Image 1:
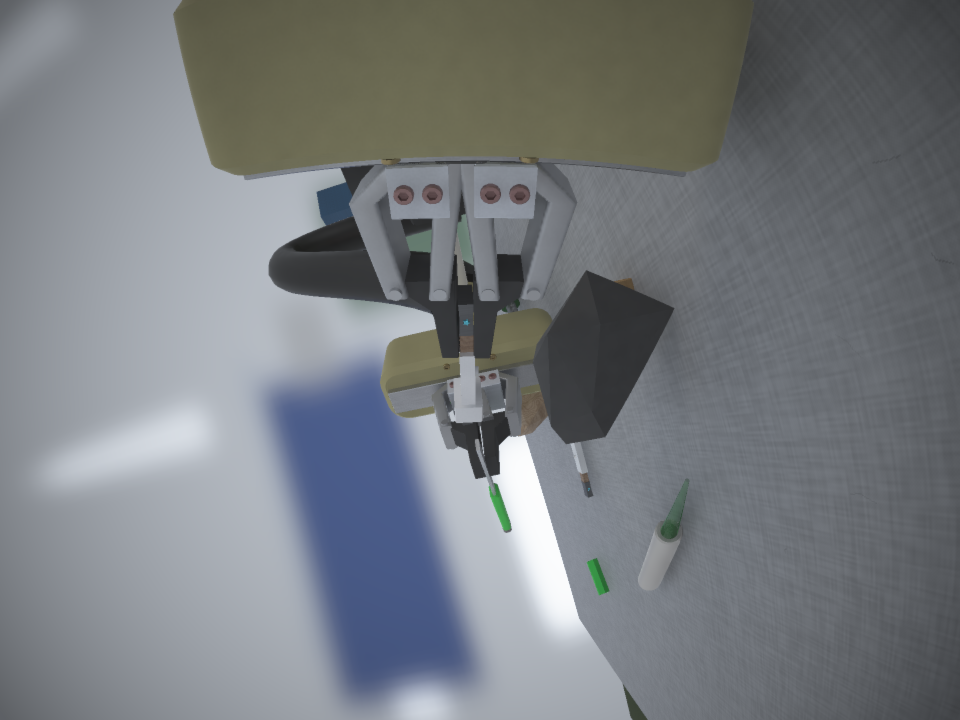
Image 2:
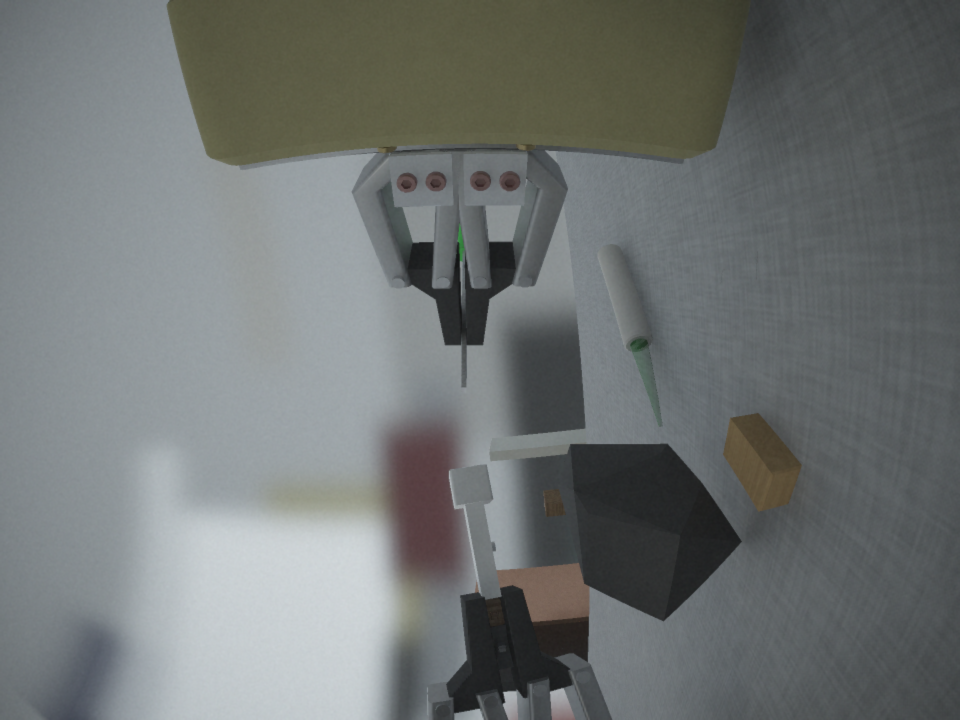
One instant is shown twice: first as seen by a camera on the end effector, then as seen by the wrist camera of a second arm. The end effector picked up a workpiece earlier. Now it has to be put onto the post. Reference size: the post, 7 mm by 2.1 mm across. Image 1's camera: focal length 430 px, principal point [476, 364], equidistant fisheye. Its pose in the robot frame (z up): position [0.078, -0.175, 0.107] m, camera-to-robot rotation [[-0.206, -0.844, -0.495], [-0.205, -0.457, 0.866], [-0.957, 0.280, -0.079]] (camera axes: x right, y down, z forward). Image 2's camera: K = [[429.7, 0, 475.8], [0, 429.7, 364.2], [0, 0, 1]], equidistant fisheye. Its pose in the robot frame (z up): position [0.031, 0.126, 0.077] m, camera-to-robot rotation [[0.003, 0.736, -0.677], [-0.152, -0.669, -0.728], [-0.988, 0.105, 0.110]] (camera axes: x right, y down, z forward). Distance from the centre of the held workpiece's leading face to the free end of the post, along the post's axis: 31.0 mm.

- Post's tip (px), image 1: [477, 444]
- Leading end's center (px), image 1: [468, 407]
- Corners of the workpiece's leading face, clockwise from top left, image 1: [454, 393], [480, 392], [482, 422], [455, 423]
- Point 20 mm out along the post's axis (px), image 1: [470, 425]
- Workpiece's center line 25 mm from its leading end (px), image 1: [467, 374]
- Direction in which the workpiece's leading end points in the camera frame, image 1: [0.00, 0.65, 0.76]
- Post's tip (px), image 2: [463, 390]
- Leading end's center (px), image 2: [466, 470]
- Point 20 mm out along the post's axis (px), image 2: [463, 442]
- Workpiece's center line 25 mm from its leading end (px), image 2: [479, 540]
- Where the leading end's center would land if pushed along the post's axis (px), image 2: [467, 387]
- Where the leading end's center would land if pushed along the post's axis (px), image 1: [479, 439]
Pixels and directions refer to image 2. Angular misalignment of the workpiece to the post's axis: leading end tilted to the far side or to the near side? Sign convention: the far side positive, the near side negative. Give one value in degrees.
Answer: -0.3
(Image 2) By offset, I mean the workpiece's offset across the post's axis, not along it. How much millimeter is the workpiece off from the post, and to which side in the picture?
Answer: 1.3 mm to the right
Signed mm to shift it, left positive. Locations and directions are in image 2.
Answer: 1.3 mm
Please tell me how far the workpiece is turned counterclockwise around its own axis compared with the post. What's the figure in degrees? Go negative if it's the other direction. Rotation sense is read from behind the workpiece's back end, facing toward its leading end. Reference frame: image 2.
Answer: -3.7
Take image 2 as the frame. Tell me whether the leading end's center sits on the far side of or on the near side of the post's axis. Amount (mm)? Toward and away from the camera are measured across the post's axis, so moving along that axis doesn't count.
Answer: 3.1 mm to the near side
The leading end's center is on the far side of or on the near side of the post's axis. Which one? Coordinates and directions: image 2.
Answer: Near side
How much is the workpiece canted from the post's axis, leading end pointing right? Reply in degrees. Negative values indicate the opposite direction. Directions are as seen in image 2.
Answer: -10.0
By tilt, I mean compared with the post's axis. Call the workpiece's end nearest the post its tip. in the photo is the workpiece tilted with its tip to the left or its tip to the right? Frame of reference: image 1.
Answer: left
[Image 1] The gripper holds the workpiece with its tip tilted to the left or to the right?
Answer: The tip is tilted to the left.
